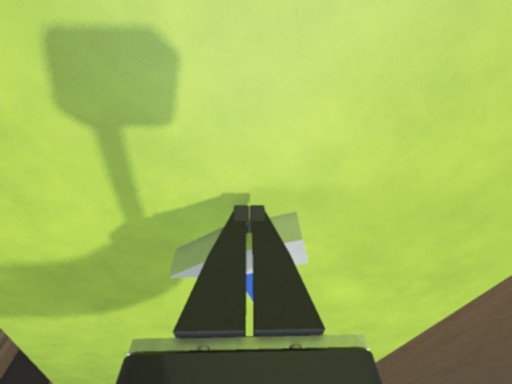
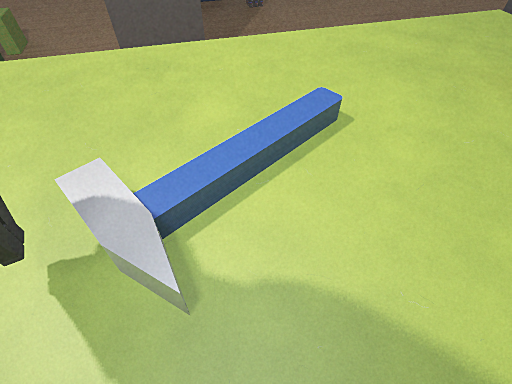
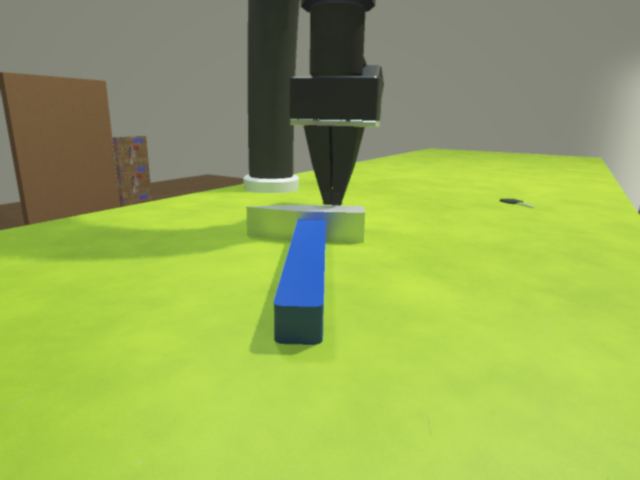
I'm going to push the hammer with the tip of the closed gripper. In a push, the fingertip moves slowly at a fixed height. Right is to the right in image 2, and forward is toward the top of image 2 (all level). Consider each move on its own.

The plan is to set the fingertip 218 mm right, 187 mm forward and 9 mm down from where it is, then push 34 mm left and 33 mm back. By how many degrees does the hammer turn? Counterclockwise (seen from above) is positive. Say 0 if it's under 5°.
0

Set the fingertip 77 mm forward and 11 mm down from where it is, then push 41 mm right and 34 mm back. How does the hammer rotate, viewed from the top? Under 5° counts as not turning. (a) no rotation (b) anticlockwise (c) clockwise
a
